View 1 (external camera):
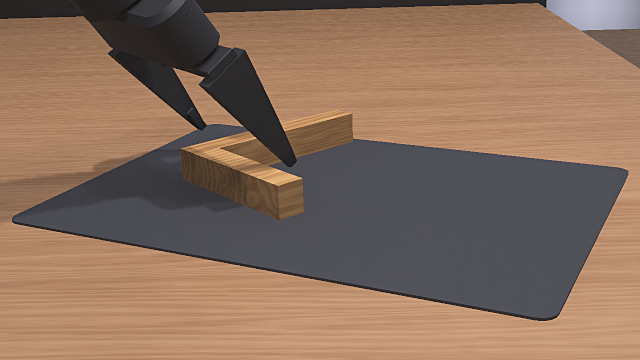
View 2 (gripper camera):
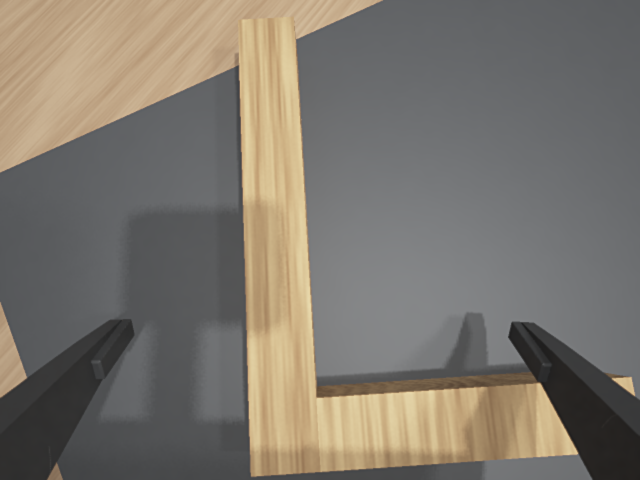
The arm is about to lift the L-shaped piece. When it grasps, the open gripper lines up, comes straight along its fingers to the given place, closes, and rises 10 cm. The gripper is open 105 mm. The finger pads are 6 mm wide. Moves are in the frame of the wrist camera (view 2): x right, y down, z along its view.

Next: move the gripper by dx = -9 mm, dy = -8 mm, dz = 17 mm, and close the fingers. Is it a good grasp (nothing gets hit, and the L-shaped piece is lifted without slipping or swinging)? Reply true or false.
true
